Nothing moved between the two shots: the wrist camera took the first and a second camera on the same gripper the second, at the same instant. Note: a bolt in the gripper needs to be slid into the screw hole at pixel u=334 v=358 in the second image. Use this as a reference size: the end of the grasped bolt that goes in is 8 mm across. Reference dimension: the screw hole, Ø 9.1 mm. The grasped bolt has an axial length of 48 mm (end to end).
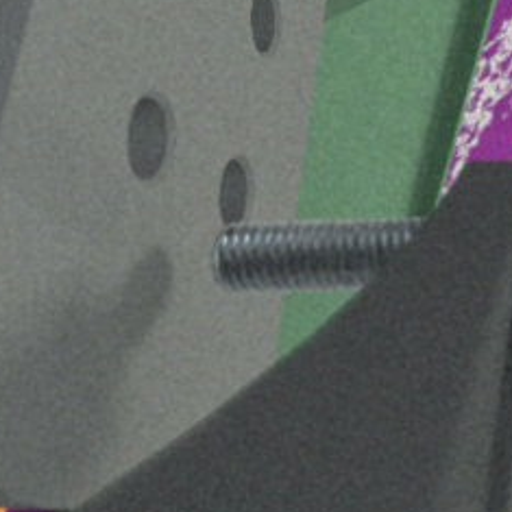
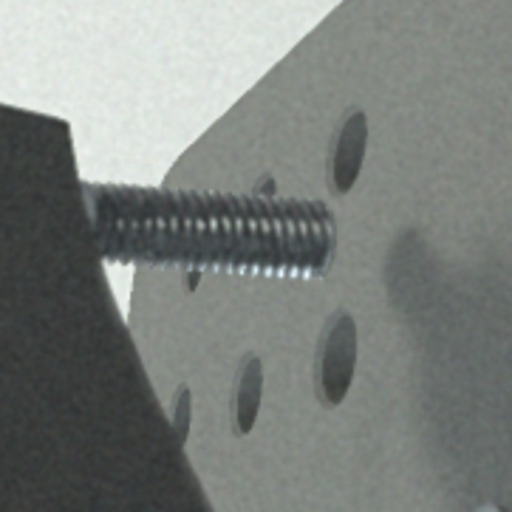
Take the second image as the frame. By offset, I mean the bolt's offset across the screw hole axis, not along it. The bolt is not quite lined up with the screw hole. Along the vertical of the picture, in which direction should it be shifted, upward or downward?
Downward

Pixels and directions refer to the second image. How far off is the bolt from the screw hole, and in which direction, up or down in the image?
11 mm up

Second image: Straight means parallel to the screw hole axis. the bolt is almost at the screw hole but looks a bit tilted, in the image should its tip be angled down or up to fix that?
its tip should be angled down.

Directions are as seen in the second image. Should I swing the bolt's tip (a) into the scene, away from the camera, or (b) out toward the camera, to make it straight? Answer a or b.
b

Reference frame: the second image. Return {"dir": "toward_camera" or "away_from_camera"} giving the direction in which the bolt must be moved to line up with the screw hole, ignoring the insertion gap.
{"dir": "away_from_camera"}

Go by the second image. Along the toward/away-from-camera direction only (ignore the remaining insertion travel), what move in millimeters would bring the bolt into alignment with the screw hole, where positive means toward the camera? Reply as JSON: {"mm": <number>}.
{"mm": -8}

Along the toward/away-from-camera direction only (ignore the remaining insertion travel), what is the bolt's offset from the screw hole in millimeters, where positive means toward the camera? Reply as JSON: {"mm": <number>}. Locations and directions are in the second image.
{"mm": 8}
